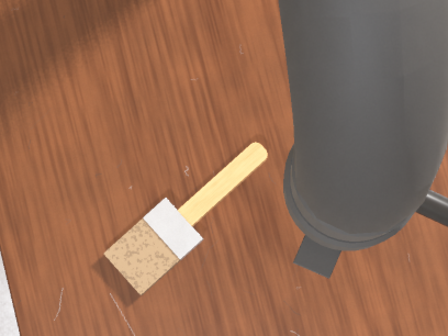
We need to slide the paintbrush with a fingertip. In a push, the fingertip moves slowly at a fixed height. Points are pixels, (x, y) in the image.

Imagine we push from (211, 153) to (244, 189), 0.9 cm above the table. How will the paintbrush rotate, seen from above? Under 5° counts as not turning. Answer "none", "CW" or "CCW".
CW
